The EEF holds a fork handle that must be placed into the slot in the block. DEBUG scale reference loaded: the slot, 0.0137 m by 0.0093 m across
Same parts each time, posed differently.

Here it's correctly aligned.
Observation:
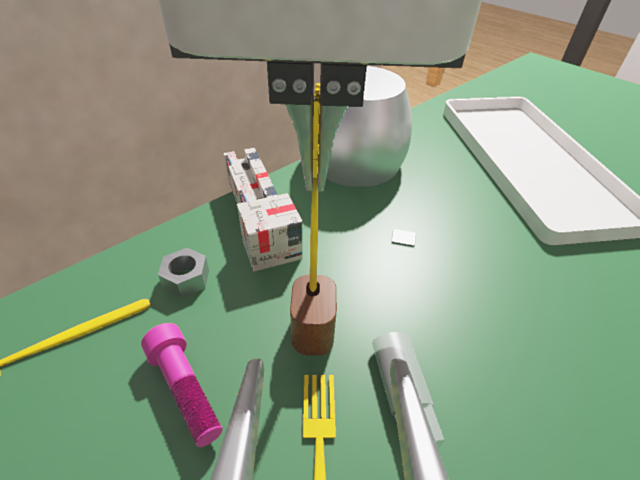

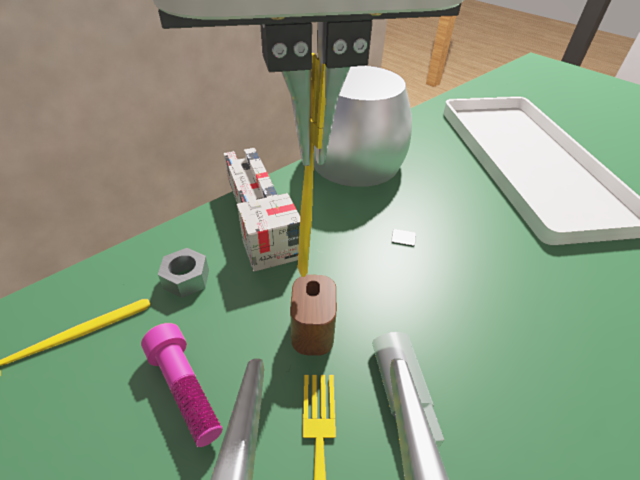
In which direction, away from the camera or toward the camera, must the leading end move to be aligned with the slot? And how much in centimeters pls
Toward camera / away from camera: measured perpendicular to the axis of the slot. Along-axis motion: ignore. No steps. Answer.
toward, 0.1 cm
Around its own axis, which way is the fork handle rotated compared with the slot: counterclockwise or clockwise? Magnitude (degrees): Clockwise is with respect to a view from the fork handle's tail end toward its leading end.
counterclockwise, 27.9°
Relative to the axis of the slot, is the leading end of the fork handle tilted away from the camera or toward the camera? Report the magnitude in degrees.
toward, 1.6°

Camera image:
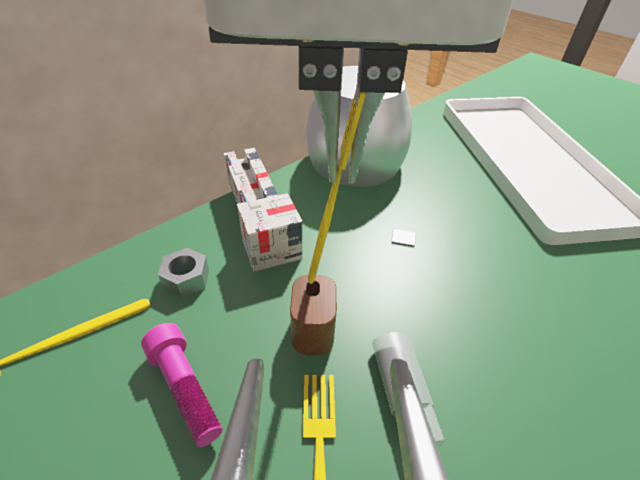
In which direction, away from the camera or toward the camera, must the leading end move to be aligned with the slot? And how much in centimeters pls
toward, 0.3 cm
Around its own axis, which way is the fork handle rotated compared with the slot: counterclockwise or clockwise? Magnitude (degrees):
counterclockwise, 0.2°
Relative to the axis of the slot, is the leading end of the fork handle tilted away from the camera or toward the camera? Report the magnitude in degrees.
away, 0.4°

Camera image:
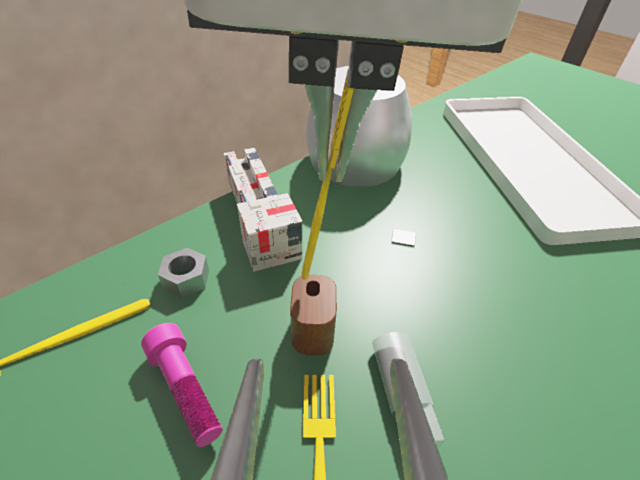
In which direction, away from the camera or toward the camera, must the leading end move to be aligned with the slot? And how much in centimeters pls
0.0 cm
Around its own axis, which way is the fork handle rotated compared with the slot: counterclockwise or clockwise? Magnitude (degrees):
0.0°
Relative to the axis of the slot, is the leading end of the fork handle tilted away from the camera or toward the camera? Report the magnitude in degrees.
away, 3.9°

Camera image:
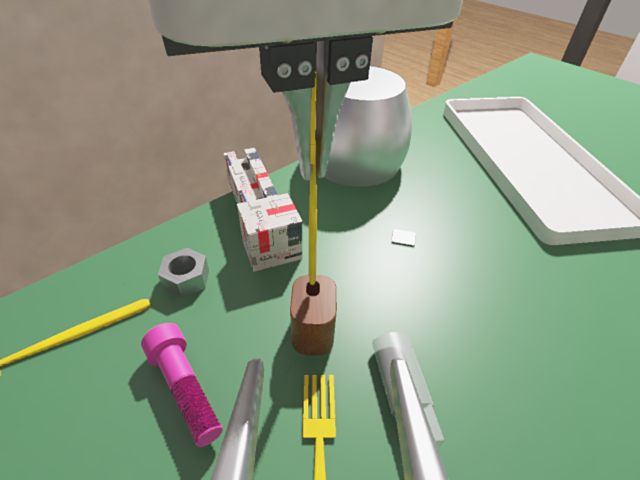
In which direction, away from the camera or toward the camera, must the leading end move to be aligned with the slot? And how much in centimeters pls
away, 0.1 cm
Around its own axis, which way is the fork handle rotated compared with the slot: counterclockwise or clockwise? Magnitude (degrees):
0.0°
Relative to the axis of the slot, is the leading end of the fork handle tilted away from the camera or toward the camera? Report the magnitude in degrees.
0.0°

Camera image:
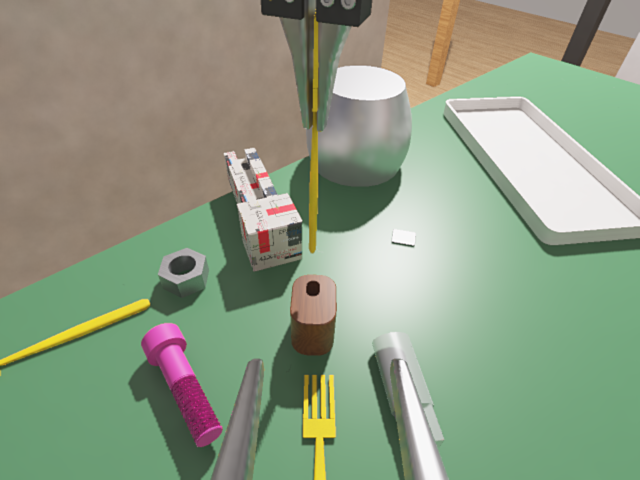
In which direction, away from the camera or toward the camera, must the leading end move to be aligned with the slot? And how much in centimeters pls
toward, 0.7 cm
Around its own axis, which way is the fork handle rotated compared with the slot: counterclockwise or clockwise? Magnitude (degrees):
counterclockwise, 0.1°
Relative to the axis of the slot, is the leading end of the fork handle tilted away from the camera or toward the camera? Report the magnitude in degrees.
toward, 2.1°

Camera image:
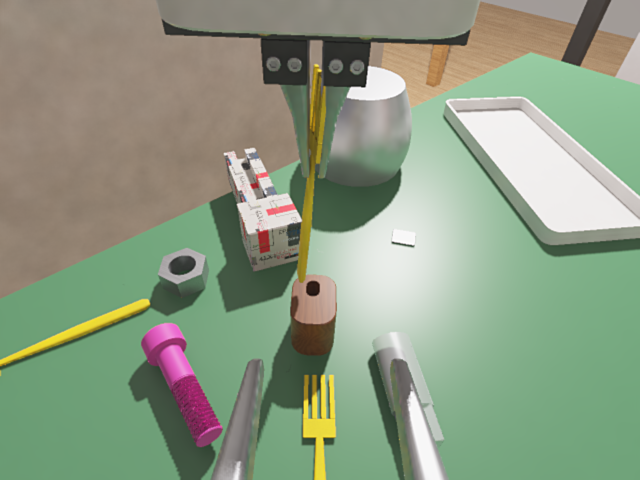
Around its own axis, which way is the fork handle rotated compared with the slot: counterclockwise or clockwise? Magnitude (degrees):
counterclockwise, 15.8°
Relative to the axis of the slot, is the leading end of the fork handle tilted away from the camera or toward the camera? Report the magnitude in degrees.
away, 0.2°

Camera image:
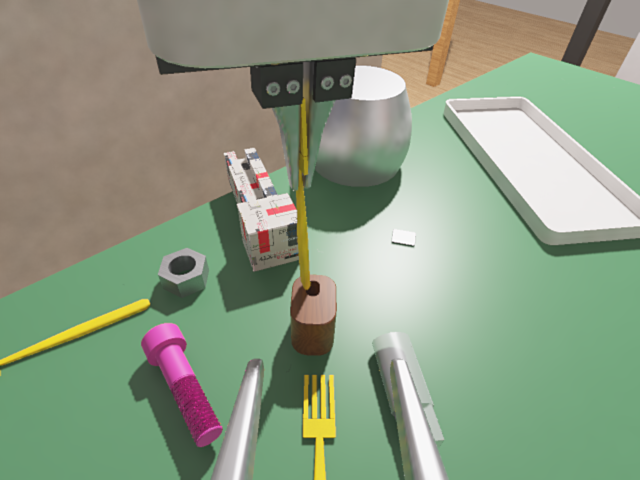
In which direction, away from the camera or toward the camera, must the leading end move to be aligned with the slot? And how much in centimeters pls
toward, 0.1 cm
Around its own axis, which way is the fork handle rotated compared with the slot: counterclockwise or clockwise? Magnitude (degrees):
counterclockwise, 28.4°
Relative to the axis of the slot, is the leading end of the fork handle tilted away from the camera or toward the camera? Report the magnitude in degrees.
away, 0.1°
